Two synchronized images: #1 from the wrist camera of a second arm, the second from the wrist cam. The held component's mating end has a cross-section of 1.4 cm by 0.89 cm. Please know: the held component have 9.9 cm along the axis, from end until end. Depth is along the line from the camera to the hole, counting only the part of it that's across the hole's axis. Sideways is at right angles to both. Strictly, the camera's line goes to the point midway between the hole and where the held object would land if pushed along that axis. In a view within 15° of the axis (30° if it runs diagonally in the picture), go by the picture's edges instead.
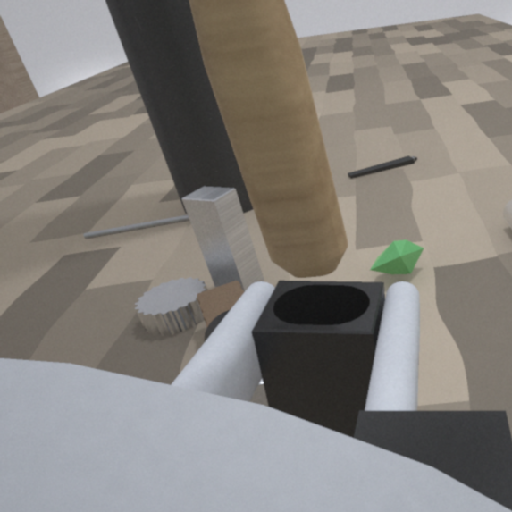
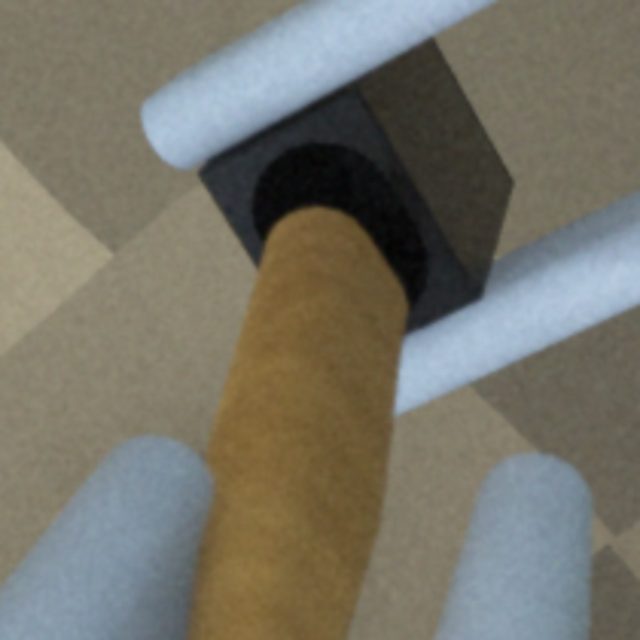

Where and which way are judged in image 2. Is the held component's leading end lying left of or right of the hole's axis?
right
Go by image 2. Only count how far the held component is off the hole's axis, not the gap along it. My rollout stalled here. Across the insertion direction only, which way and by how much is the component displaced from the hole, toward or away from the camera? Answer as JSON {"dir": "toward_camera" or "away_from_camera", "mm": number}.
{"dir": "toward_camera", "mm": 1.6}
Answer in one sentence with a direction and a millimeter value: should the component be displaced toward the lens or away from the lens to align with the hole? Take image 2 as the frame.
It should be displaced 1.6 mm away from the lens.
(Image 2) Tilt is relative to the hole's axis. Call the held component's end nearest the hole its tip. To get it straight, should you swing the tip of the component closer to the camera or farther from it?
farther
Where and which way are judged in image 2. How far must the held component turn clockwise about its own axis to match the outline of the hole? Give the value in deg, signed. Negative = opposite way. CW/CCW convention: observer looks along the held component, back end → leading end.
0.7
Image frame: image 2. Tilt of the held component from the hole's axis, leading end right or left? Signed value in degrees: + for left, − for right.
6.5
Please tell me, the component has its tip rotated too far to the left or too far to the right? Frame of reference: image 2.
Too far to the left.
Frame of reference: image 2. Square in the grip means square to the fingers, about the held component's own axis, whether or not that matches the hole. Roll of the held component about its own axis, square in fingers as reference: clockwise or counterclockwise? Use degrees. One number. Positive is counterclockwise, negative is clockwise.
29.5
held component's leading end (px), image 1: (314, 269)
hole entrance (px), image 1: (321, 303)
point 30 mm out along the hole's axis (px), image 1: (301, 152)
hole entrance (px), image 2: (340, 238)
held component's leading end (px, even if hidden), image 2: (340, 261)
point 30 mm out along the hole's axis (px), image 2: (273, 366)
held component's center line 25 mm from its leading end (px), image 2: (312, 403)
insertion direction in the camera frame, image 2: [0.00, -0.41, 0.91]
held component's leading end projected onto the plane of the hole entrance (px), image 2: (357, 228)
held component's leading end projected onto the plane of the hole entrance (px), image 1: (320, 309)
